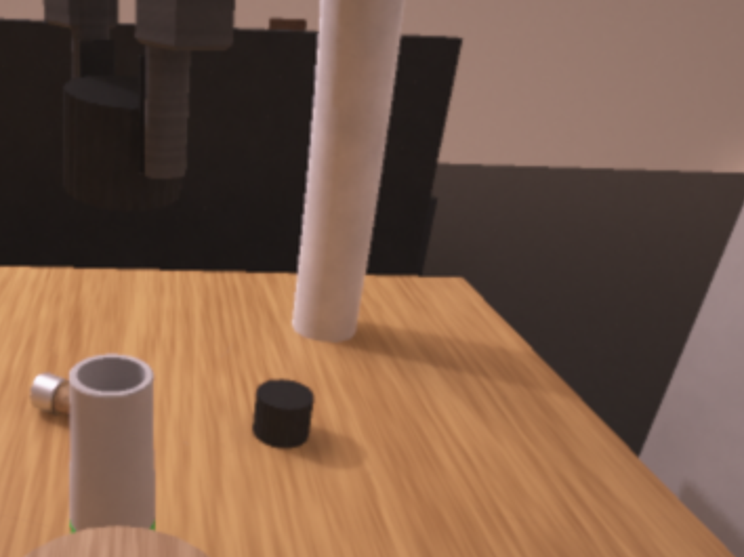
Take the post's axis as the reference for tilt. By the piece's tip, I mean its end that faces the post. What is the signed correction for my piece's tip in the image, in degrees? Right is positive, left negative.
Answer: 3°
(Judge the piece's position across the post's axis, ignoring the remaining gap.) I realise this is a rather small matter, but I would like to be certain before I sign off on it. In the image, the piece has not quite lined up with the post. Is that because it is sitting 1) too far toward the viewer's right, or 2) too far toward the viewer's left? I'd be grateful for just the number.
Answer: 1
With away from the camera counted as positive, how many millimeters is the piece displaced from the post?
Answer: 3.2 mm
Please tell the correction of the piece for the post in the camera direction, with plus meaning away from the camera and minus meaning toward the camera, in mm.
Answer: -3.2 mm
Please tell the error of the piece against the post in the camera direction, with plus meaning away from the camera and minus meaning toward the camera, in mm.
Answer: +3.2 mm
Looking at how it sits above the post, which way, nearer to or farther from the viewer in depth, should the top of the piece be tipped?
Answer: Away from the viewer
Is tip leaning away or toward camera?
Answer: away
